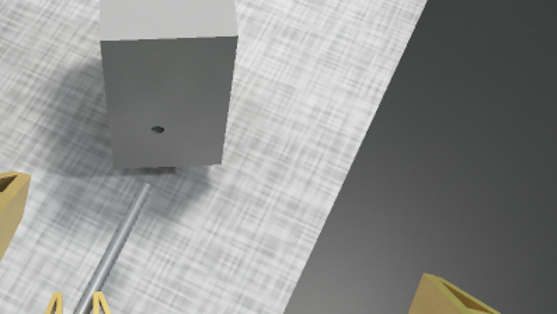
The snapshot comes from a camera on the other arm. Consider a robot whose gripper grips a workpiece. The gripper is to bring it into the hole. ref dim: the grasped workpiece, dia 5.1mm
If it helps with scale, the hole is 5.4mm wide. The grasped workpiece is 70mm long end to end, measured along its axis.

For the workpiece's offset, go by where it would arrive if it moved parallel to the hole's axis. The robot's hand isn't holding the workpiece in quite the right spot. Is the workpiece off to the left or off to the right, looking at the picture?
It's off to the left.
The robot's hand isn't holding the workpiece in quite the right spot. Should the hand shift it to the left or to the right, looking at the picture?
It should shift it to the right.
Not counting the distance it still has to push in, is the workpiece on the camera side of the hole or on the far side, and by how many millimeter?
On the camera side, 1.8 mm.
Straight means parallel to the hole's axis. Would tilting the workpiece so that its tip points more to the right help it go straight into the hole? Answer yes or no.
no
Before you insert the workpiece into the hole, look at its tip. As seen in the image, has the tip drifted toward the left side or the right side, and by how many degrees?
The right side, 23 degrees
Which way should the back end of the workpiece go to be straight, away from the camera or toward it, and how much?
Away from the camera, 14 degrees.
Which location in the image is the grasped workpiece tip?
(146,185)
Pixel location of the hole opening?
(157,130)
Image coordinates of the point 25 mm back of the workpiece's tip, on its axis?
(121,236)
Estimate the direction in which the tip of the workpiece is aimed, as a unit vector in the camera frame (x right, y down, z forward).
[0.36, -0.71, 0.61]
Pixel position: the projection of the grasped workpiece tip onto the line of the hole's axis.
(159,187)
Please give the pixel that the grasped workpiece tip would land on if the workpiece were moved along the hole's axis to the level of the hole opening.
(144,128)
